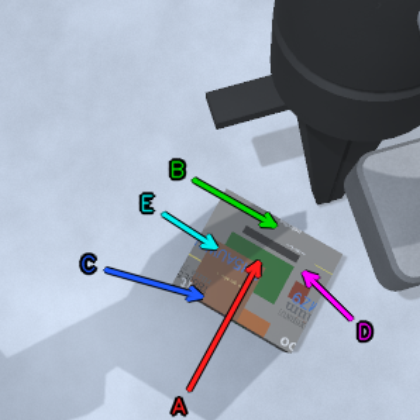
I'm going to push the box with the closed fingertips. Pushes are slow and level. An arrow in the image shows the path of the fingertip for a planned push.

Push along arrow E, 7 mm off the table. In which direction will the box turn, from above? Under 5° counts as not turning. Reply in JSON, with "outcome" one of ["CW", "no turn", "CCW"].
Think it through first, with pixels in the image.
The push goes from (164, 214) to (215, 247).
In the image, it goes mostly right.
The center of mass is at (255, 271).
The push's line passes through the center of mass.
Pushing right, through the center of mass, slides it with almost no turn.
Answer: {"outcome": "no turn"}
